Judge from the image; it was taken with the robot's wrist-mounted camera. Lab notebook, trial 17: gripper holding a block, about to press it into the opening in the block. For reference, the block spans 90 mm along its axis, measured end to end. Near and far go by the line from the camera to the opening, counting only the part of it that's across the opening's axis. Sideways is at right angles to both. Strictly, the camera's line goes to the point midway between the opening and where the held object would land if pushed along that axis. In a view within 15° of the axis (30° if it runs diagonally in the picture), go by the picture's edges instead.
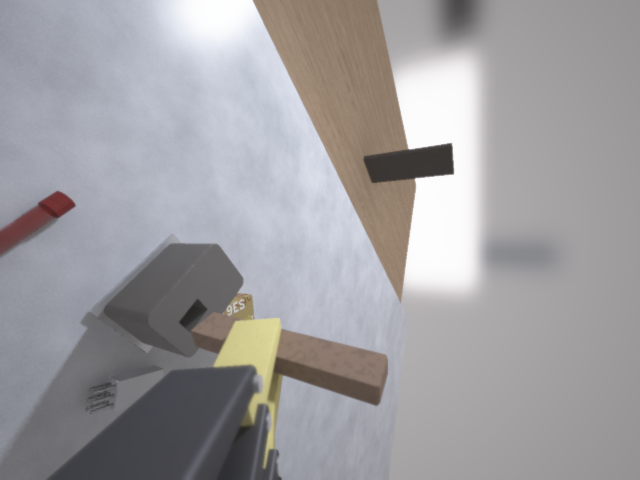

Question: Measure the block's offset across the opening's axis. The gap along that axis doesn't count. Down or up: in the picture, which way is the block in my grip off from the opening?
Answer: down
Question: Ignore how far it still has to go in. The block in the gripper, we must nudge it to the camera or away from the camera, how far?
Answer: Away from the camera, 9.9 mm.
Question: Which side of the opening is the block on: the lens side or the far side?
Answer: the lens side
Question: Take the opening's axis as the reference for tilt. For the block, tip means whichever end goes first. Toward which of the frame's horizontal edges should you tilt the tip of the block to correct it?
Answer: Toward the bottom edge
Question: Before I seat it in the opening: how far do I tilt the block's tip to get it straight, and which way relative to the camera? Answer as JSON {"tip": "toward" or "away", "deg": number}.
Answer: {"tip": "away", "deg": 5.8}
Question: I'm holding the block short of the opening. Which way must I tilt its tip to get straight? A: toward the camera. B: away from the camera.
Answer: B
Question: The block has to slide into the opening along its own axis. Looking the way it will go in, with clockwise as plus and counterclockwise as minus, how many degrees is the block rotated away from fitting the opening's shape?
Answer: +20.6°
